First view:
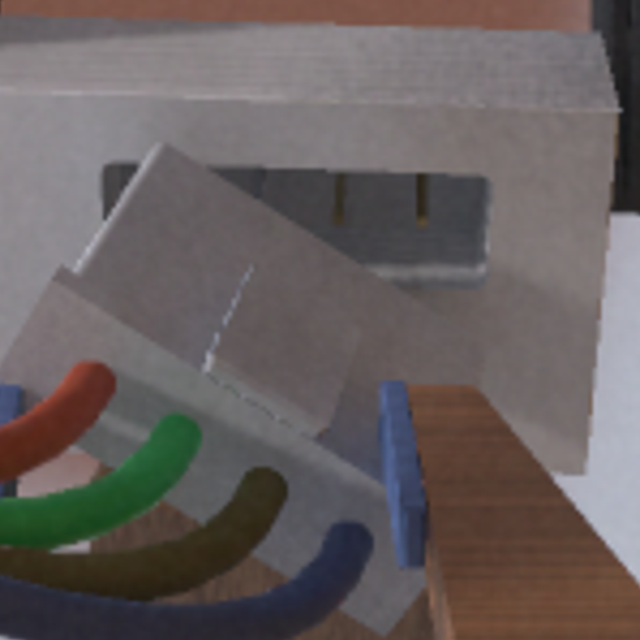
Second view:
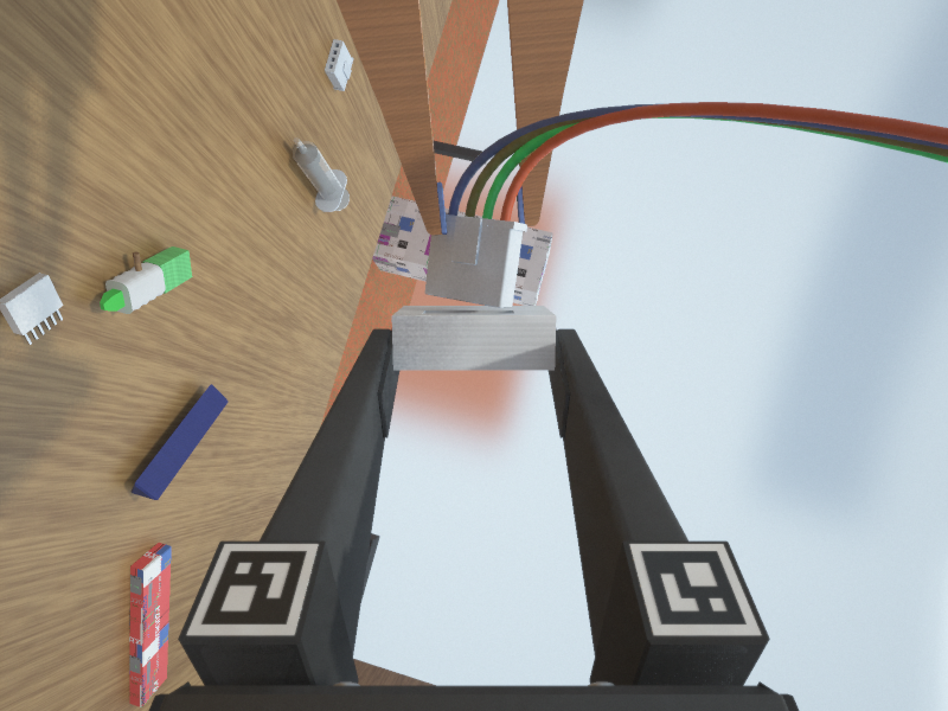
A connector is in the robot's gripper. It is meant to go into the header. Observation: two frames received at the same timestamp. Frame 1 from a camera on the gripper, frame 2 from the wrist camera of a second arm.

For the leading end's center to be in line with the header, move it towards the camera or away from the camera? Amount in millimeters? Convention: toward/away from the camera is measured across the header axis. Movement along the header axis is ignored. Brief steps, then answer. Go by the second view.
The second view: leading end at [467, 300], header at [468, 311]
The first view: leading end at [295, 287], header at [294, 226]
Let g be the gap along the axis, d the offset away from the second view's camera, and s the offset to the right in the second view
s ≈ -0.3 mm
In the second view it looks 3.4 mm out along the axis: 0.99 g + 0.11 d = 3.4
In the first view it looks 4.1 mm out along the axis: 0.41 g + 0.91 d + 0.09 s = 4.1
Solving: g = 3.1 mm, d = 3.1 mm
Final answer: 3.1 mm towards
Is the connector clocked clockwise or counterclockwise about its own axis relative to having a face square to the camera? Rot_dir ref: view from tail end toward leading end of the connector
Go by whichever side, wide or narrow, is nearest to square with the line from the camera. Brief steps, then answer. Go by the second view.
Across its leading end, its midline runs from [431, 293] to [506, 307]
Square to the camera, that would run from [423, 295] to [511, 306]
So it's rolled about 29° clockwise
Final answer: Clockwise
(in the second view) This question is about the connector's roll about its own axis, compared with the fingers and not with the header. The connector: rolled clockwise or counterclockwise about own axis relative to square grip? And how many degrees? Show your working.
Across its leading end, its midline runs from [431, 293] to [506, 307]
Square in the fingers, that would run from [423, 295] to [511, 306]
So it's rolled about 30° clockwise
Final answer: 30 deg clockwise
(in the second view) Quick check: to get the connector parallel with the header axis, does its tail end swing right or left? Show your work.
Leading end at [467, 300]
20 mm back along its center line: [476, 234]
If it were straight, that would be at [467, 233]
The difference has a component of 8.6 px right
At about 3.34 px/mm, that's 8.6 / 3.34 = 2.6 mm
Its tail end leans asin(2.6 / 20) = 7° that way, so its leading end points left
Final answer: Left
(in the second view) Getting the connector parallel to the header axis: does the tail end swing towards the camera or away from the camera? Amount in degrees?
0 deg
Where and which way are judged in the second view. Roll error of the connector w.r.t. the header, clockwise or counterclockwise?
Clockwise
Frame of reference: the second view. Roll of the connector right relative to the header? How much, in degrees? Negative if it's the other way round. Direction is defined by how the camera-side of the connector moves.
-29
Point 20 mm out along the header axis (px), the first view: [278, 359]
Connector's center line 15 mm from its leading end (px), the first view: [253, 386]
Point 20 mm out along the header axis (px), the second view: [468, 244]
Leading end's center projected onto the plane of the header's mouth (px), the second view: [467, 310]
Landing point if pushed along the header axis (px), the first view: [297, 268]
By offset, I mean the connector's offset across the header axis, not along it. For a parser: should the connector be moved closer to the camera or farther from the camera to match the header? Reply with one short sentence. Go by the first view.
It should be moved closer to the camera.
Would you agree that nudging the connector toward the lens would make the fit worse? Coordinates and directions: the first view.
No
